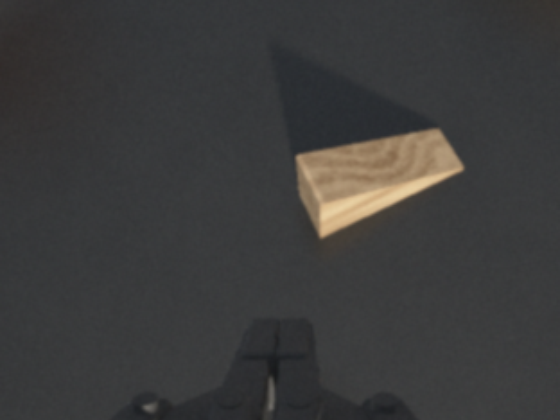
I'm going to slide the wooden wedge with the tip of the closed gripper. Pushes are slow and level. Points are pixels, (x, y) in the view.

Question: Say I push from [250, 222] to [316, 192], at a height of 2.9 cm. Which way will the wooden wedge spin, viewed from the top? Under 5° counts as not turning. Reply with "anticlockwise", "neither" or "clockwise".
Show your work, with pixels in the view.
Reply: In the view, it goes mostly right.
The center of mass is at [363, 179]. Projected to the push's height, it's at [365, 169].
The push's line passes through the center of mass.
Pushing right, through the center of mass, slides it with almost no turn.
Answer: neither
